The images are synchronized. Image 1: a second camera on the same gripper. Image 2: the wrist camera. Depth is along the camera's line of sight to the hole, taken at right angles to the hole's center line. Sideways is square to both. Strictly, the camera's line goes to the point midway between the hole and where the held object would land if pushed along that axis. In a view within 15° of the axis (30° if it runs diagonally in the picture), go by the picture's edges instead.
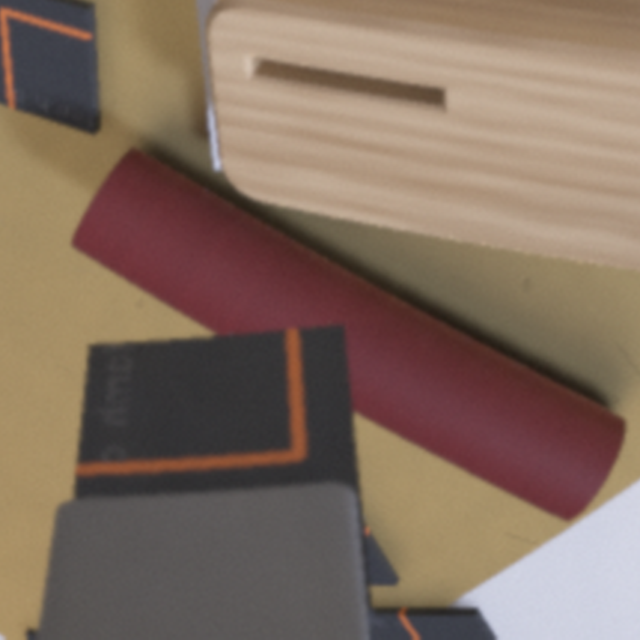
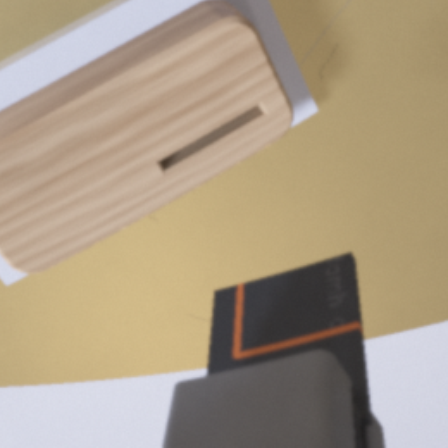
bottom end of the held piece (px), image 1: (216, 341)
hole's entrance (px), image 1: (343, 83)
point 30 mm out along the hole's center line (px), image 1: (244, 242)
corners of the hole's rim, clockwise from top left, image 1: (249, 58), (441, 90), (441, 109), (250, 76)
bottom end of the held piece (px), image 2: (283, 275)
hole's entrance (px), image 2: (213, 138)
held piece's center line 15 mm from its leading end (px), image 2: (283, 346)
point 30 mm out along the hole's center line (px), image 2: (266, 211)
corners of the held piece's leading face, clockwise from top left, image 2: (214, 289), (351, 250), (355, 258), (219, 297)
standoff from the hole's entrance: 45.2 mm
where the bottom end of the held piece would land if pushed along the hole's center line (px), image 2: (199, 152)
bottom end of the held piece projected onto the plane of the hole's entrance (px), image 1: (373, 80)
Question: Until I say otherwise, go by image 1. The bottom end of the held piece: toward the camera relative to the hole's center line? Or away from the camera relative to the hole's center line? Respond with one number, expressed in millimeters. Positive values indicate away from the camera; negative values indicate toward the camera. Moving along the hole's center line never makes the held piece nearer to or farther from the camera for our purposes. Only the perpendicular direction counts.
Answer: -2.9
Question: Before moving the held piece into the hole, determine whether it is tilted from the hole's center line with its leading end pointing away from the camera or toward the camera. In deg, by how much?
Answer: away, 10.5 deg
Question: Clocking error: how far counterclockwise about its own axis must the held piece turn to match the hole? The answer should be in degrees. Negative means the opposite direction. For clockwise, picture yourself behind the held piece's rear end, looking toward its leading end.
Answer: -1.8
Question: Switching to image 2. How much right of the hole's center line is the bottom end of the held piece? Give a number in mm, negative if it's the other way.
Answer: -4.0
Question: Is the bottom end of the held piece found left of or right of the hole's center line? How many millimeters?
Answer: left, 4.0 mm
